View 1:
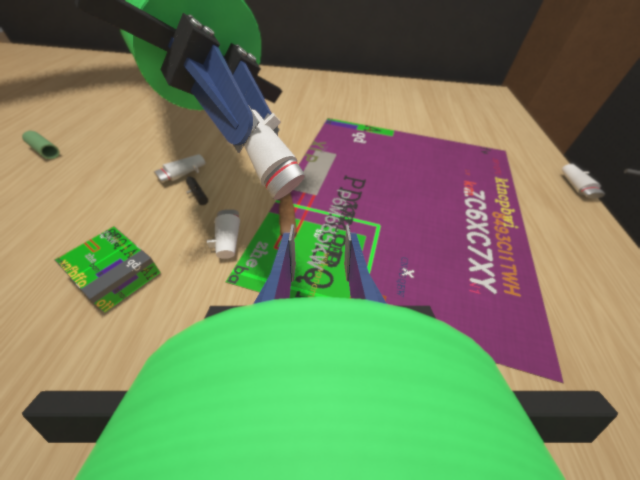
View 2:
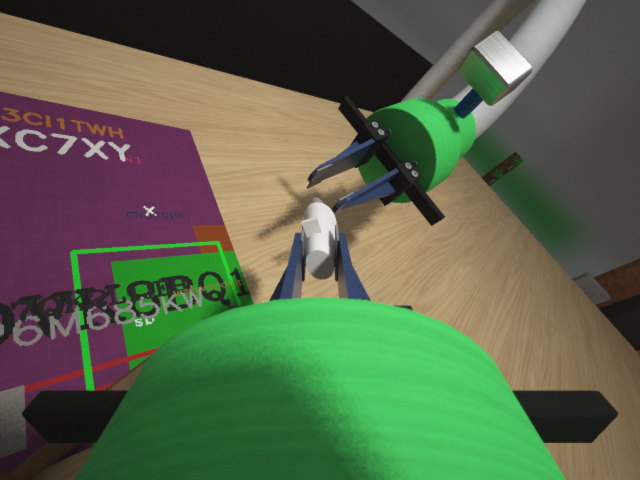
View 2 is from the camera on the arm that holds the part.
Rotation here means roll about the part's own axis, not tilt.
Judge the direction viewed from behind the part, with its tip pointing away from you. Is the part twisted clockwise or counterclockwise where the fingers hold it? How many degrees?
17° counterclockwise

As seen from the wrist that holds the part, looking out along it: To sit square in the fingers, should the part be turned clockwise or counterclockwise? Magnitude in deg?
17° clockwise
